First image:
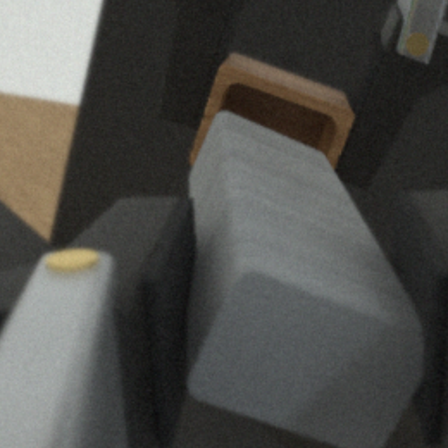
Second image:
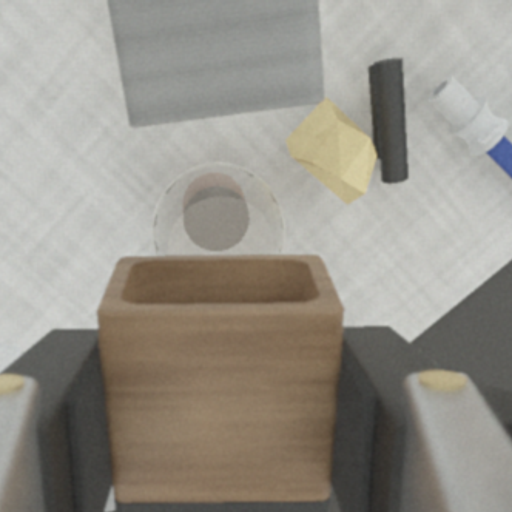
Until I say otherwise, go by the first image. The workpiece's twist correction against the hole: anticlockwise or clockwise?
The twist correction is anticlockwise.
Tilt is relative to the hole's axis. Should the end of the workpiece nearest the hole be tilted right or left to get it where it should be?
right
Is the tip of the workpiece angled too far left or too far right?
Too far left
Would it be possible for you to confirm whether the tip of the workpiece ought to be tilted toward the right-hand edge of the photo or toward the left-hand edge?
It ought to be tilted toward the right-hand edge.
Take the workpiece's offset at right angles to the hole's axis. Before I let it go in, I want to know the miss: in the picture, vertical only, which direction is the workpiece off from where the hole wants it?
Down
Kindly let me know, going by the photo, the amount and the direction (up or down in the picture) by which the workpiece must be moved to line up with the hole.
Up, 1.6 mm
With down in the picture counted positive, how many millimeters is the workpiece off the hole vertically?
1.6 mm
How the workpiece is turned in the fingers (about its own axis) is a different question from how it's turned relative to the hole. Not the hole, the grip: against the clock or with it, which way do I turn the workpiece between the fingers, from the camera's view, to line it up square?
against
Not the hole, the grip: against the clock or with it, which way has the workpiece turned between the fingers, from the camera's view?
with
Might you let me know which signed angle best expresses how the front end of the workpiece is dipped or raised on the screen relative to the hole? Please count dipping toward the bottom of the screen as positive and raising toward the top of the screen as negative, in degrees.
-3°
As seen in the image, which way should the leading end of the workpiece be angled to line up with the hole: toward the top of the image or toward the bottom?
bottom
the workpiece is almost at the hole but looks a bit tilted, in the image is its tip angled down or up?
its tip is angled up.
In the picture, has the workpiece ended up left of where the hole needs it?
Yes
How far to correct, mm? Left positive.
-1.9 mm
